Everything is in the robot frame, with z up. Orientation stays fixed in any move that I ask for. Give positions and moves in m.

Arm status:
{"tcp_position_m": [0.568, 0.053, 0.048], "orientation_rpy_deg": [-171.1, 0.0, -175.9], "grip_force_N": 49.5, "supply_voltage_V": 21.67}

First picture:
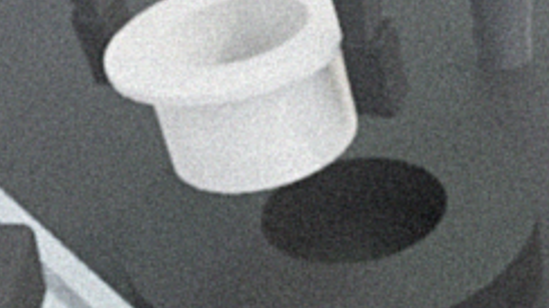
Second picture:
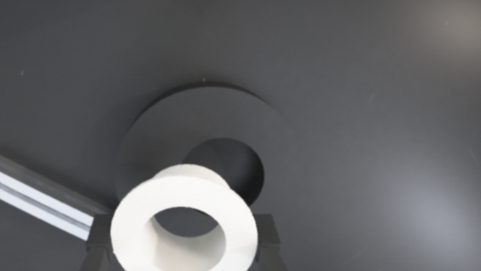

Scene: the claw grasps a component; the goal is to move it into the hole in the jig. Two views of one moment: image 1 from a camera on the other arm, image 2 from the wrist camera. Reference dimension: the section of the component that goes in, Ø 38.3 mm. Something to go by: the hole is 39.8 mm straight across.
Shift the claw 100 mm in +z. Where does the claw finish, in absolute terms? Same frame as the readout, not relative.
[0.568, 0.053, 0.148]
